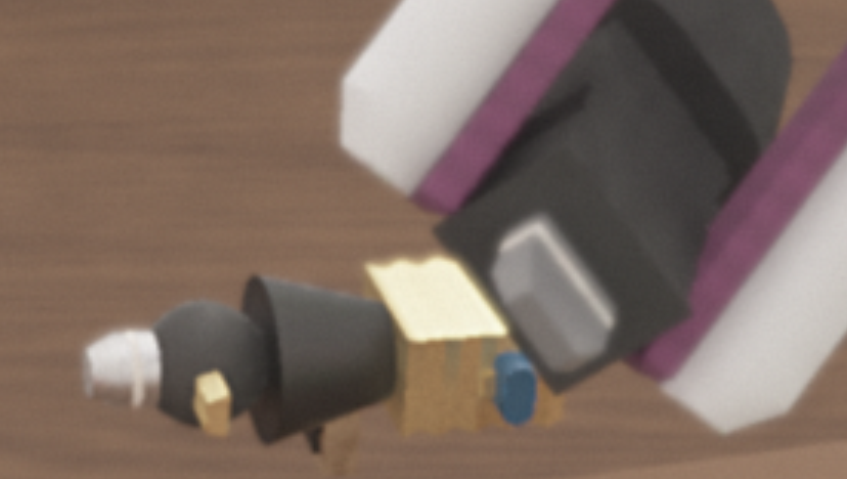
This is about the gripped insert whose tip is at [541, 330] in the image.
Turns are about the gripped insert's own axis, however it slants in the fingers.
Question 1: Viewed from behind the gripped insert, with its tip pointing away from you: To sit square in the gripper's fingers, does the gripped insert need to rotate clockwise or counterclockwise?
Clockwise

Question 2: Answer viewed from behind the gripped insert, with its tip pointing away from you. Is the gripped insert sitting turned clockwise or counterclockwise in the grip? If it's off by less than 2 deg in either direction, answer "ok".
Counterclockwise
